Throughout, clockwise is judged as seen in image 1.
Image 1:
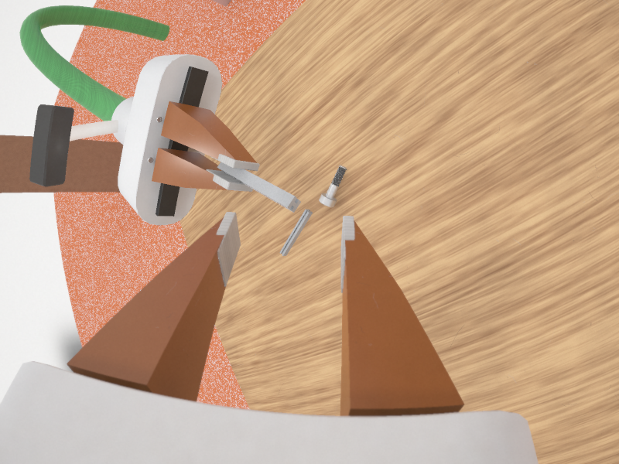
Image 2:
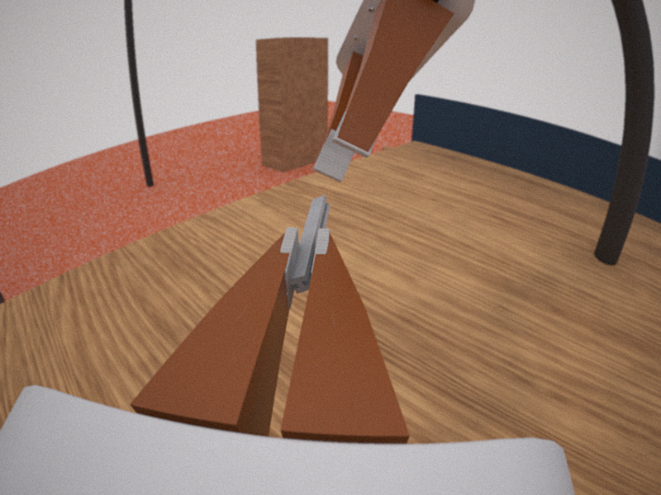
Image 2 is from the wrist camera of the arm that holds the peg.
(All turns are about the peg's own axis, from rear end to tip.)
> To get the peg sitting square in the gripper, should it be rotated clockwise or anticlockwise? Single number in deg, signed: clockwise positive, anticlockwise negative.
-25
